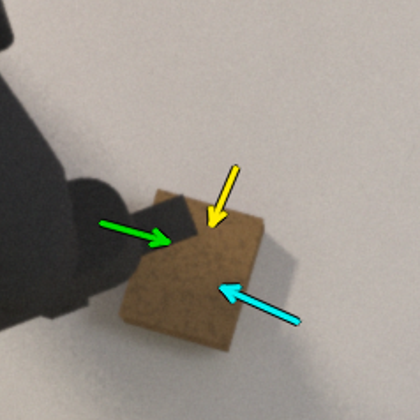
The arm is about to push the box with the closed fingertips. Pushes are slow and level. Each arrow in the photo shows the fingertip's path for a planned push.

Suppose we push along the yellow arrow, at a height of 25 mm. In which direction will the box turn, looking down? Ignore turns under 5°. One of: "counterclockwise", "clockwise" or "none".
none
